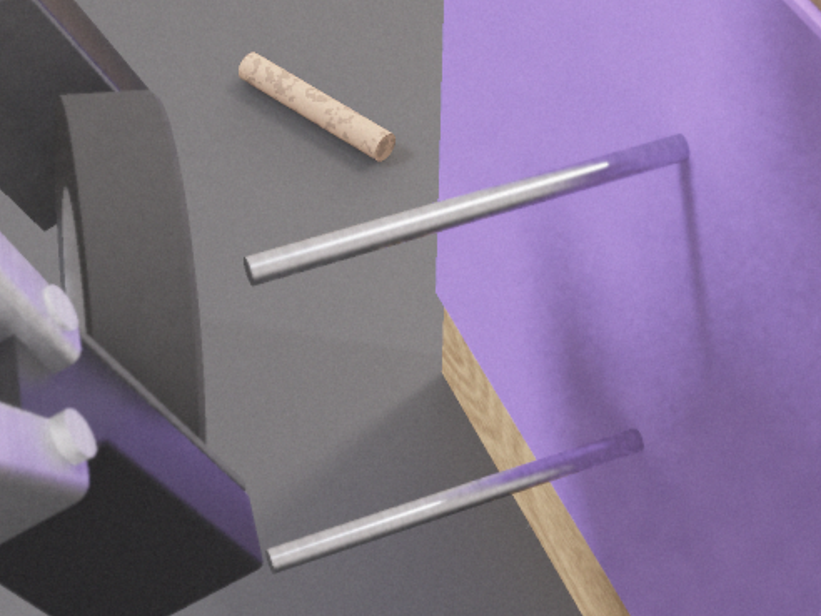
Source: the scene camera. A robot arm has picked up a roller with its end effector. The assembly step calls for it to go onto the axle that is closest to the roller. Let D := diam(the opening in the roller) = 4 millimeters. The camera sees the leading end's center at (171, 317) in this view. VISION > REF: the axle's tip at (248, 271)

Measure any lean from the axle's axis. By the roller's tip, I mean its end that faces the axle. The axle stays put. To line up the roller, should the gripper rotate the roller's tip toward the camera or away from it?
Rotate the tip 2° away from the camera.

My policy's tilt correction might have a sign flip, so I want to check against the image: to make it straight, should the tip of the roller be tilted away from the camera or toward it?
The tip should be tilted away from the camera.

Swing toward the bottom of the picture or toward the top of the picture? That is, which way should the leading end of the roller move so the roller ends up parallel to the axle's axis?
Up

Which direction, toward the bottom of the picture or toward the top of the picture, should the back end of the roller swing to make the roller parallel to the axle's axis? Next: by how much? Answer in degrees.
11 deg down

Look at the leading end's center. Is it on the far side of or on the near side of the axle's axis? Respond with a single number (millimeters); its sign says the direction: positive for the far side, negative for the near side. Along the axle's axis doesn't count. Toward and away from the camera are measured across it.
8.1

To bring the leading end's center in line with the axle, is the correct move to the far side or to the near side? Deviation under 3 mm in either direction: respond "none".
Near side

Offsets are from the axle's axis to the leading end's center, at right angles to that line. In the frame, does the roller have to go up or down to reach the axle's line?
It has to go up in the frame.

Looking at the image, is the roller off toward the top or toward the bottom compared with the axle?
It's off toward the bottom of the image.
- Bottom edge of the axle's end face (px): (252, 286)
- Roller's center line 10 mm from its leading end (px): (86, 325)
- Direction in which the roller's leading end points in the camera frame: [0.98, -0.08, 0.21]
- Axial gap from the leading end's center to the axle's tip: 8.9 mm
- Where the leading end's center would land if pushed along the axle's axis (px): (242, 297)
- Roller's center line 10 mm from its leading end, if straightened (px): (90, 341)
